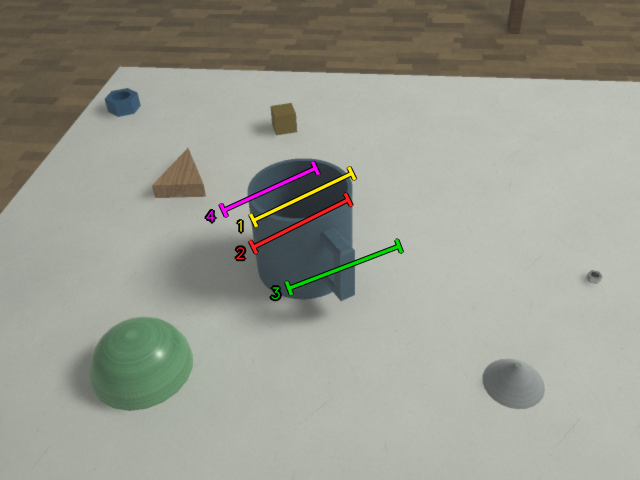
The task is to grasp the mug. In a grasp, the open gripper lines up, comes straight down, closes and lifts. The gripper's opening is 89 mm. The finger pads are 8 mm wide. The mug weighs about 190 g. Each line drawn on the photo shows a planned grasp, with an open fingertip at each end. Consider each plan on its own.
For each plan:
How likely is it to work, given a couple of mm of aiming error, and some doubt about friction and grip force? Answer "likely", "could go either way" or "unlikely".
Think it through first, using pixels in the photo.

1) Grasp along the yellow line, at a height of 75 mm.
Open fingertips: (253, 220) and (351, 173)
Way in: clear.
The fingers overlap it by 3 mm from their tips.
Width at the pads: 76 mm
Once gripped, the pads press on it about 10° from head-on.
Weight: about 190 g
Center of mass: (306, 238), 11 mm horizontally from the middle of where it's gripped
The pads can hold that.
Answer: likely

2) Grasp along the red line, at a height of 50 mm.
Open fingertips: (253, 247) and (348, 199)
Way in: clear.
The fingers overlap it by 29 mm from their tips.
Width at the pads: 76 mm
Once gripped, the pads press on it head-on.
Weight: about 190 g
Center of mass: (306, 238), 2 mm horizontally from the middle of where it's gripped
The pads can hold that.
Answer: likely
